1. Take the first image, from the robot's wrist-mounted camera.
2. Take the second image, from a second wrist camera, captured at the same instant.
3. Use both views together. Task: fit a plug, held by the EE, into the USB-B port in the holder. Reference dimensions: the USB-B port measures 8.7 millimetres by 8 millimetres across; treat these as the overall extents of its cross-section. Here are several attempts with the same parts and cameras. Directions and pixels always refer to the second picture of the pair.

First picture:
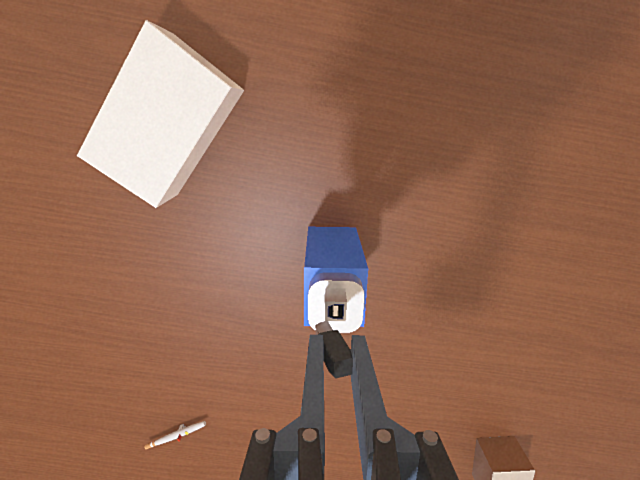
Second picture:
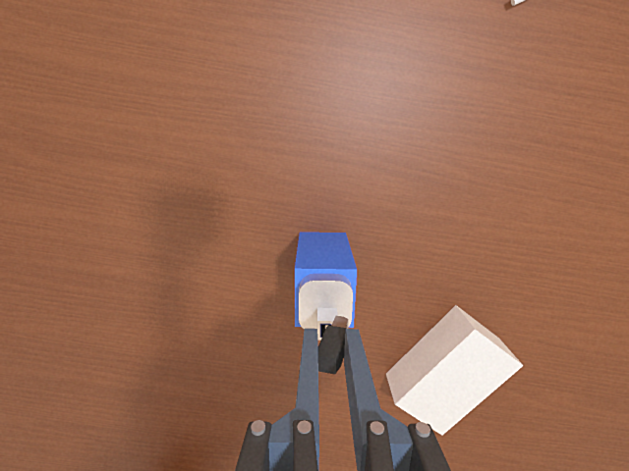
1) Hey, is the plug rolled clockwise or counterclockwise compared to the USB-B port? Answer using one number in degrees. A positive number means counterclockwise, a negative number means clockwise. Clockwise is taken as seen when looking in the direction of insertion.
+3

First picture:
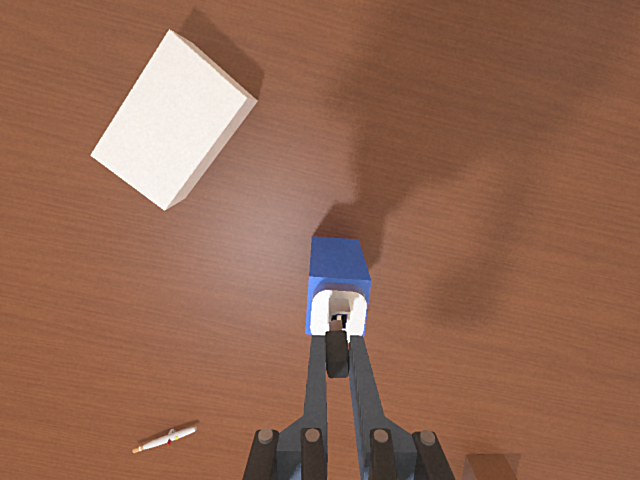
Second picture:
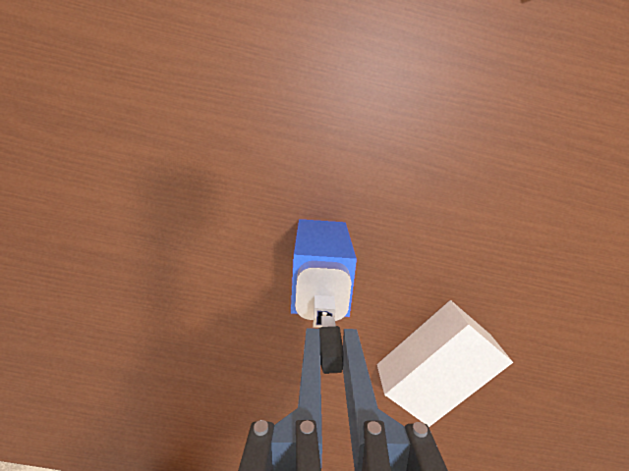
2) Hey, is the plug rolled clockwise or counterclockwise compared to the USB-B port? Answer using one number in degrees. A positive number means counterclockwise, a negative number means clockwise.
+8

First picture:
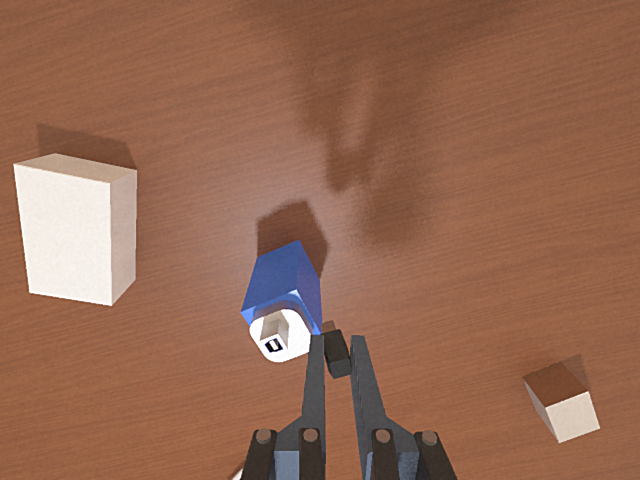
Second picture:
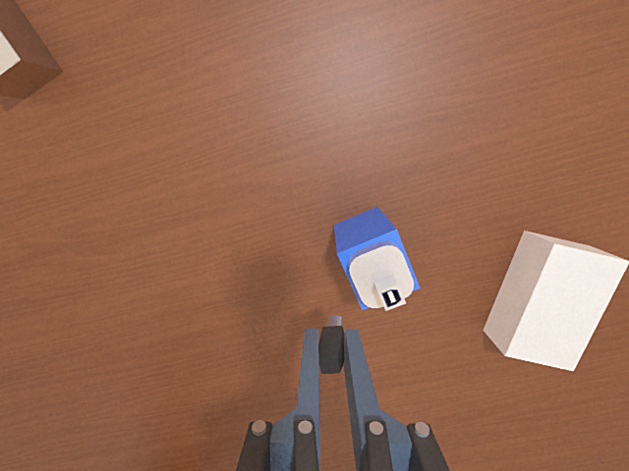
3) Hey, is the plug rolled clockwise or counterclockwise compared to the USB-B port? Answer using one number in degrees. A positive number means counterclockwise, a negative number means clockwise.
-14

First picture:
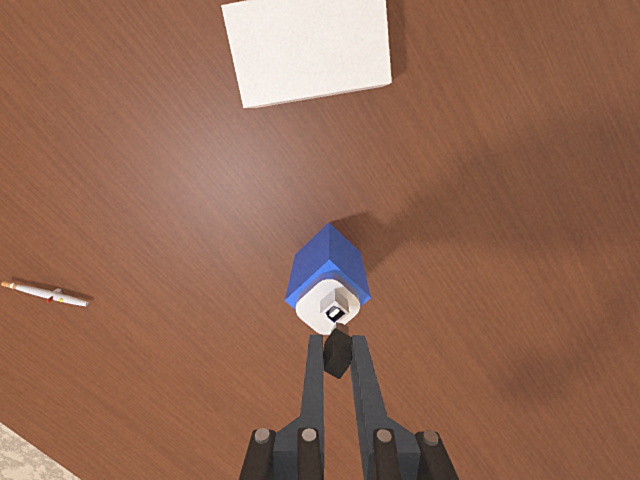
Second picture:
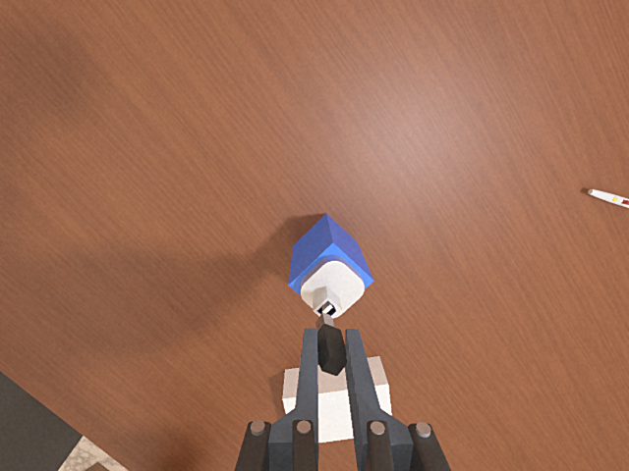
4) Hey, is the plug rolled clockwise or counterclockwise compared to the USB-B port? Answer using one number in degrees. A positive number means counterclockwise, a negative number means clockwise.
+15

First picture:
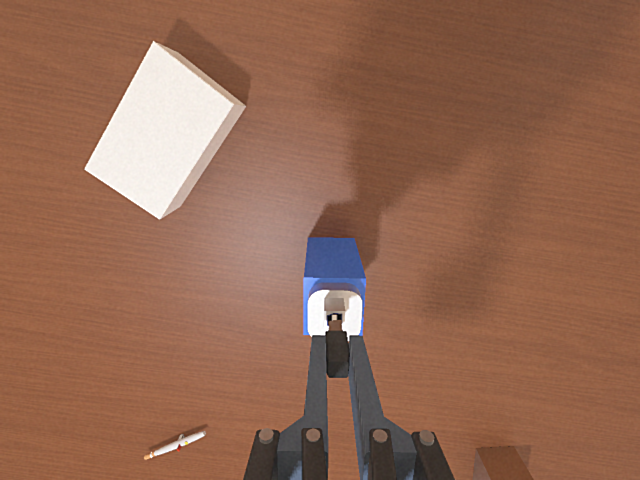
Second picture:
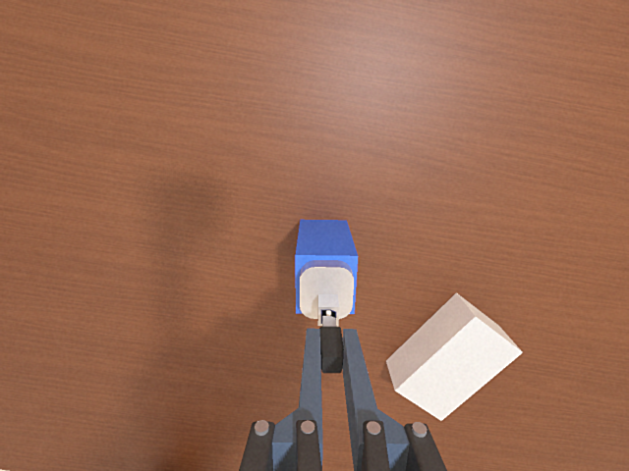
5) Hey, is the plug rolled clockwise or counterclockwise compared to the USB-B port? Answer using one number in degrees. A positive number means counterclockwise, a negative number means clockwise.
0

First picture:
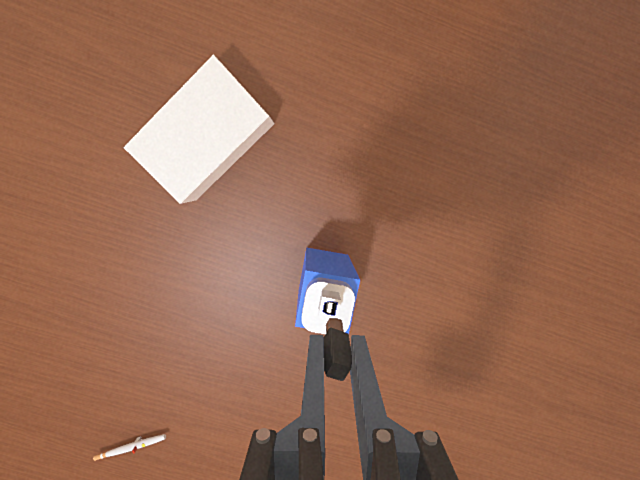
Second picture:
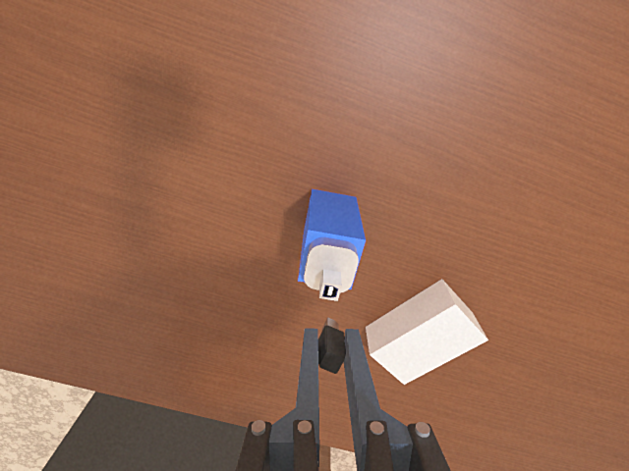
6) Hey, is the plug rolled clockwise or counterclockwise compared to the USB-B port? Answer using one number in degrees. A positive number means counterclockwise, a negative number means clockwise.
-13
